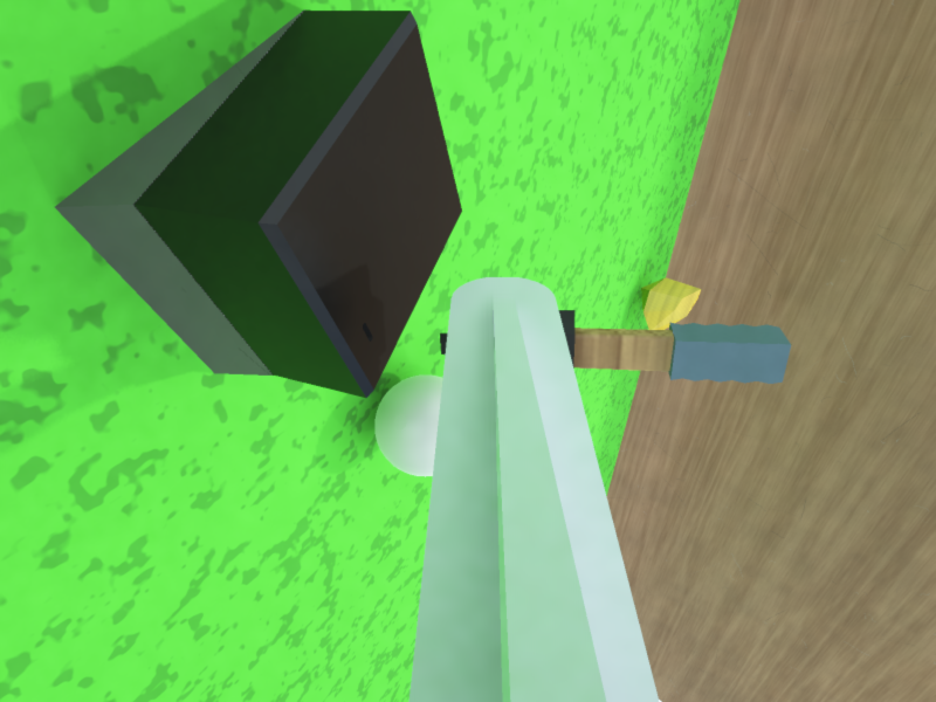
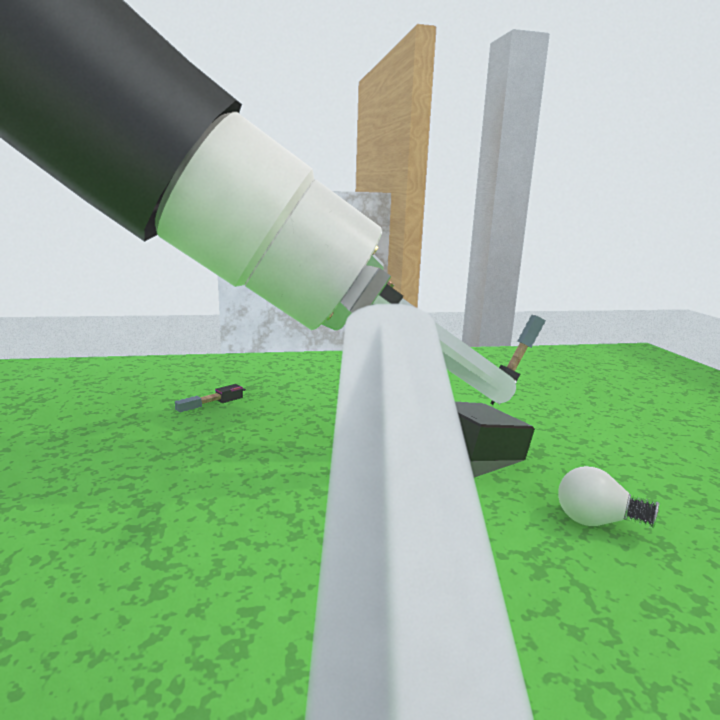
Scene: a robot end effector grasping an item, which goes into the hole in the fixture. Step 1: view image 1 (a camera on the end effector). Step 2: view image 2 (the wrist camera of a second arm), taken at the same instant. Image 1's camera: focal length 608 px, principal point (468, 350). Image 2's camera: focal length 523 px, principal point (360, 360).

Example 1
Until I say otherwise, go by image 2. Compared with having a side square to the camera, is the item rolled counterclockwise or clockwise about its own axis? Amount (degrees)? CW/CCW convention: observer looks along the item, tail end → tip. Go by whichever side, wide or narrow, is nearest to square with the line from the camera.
Can't tell exactly from this view: probably between 1° clockwise and 60° counterclockwise. I'd look again from closer, or from another side.
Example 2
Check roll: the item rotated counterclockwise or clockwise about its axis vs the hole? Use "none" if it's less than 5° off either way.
Clockwise
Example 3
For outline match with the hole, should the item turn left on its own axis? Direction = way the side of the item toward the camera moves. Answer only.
No
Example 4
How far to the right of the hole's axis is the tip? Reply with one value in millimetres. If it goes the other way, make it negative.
7
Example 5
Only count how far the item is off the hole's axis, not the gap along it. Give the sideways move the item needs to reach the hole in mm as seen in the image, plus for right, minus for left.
-7 mm
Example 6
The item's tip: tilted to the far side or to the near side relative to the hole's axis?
Near side
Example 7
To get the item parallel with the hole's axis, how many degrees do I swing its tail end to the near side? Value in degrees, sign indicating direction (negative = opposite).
8
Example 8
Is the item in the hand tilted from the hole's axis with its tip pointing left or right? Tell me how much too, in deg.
Left, 12°
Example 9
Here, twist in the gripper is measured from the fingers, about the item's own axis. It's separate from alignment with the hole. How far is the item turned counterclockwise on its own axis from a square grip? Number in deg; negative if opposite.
-3
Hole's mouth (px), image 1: (367, 332)
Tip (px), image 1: (440, 343)
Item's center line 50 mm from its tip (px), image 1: (768, 353)
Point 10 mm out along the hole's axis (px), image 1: (425, 344)
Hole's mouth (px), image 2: (473, 417)
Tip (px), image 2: (491, 404)
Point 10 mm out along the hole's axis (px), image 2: (478, 399)
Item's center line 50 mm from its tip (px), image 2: (537, 320)
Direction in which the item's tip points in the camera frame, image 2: [-0.45, 0.89, 0.09]
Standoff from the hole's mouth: 10 mm
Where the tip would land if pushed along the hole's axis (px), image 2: (486, 421)
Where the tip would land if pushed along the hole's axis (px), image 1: (388, 333)
